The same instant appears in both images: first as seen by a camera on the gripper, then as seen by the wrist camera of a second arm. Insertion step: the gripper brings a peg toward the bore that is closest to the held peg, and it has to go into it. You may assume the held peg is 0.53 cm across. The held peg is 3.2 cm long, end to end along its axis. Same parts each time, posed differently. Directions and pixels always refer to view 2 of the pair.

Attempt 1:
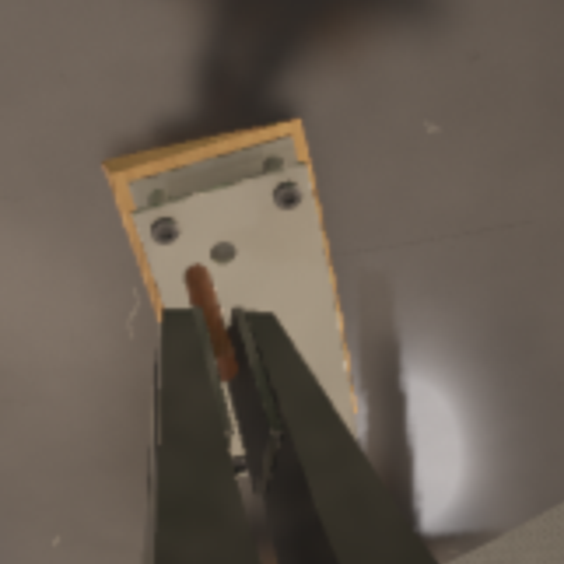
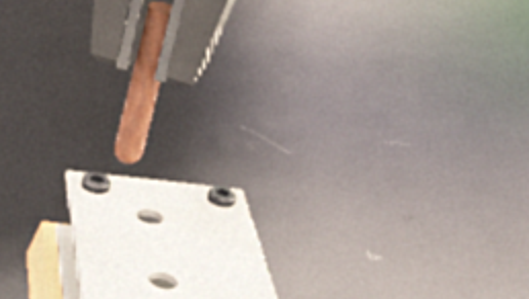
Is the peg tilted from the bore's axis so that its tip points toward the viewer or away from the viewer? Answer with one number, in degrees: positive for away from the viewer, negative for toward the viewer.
-1
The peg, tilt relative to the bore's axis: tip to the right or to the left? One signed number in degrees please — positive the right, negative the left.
-2
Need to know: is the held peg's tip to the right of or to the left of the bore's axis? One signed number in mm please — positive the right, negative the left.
-6.9
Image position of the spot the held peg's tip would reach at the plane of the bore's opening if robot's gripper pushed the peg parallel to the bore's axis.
(117, 202)
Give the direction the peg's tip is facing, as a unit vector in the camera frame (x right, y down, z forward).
[-0.20, 0.82, 0.53]
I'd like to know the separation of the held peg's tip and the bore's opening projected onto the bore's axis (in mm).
9.5

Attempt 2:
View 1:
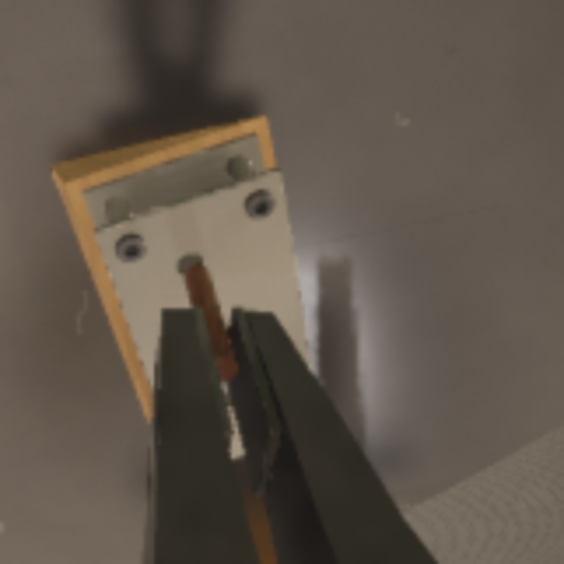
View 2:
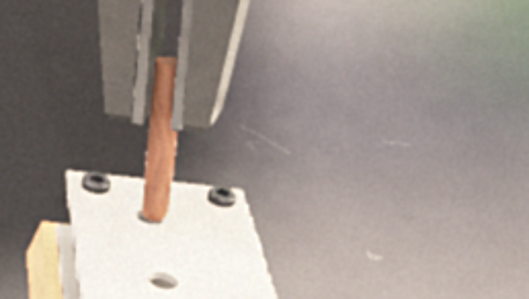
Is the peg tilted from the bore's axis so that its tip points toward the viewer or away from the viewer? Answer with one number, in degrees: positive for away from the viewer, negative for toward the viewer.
-9
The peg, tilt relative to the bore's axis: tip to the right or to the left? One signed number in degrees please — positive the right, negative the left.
7
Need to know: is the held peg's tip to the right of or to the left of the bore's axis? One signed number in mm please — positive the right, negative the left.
1.0
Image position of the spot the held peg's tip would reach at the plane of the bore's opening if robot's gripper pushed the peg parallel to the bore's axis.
(154, 221)
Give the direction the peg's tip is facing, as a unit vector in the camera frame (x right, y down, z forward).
[-0.08, 0.91, 0.41]
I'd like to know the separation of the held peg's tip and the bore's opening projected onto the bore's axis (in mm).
0.3
